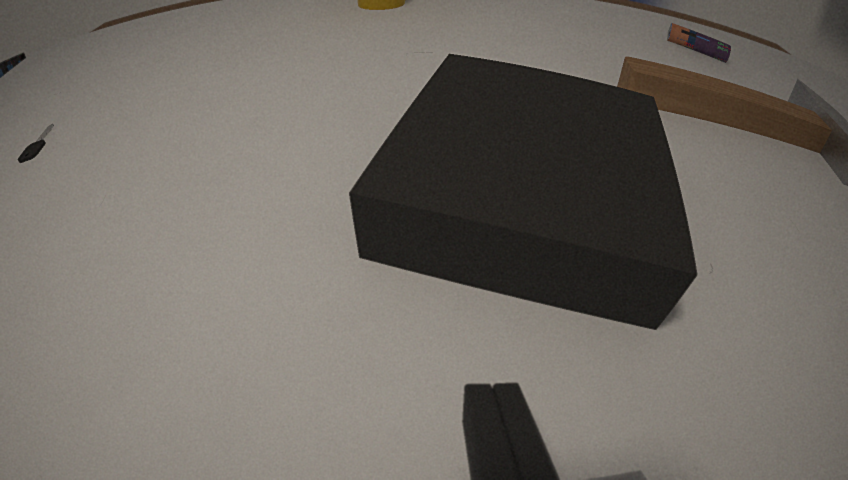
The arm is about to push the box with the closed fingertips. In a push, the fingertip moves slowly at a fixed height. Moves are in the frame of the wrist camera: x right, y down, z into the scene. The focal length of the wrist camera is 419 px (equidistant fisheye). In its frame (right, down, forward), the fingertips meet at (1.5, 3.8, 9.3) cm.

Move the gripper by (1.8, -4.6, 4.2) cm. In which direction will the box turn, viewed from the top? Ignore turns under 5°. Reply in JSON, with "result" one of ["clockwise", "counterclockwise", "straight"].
{"result": "straight"}

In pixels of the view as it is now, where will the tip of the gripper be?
(526, 217)

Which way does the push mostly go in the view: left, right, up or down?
up

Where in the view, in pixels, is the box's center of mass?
(537, 159)

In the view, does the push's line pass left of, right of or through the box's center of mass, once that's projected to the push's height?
Through it

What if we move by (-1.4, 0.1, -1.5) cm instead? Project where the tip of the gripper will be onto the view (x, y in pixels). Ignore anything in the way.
(433, 433)

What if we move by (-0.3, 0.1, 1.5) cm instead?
(469, 383)

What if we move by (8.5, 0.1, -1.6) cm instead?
(794, 383)

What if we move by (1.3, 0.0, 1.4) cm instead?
(530, 379)

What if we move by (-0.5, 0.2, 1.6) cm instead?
(462, 386)

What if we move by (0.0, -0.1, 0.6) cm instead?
(486, 387)
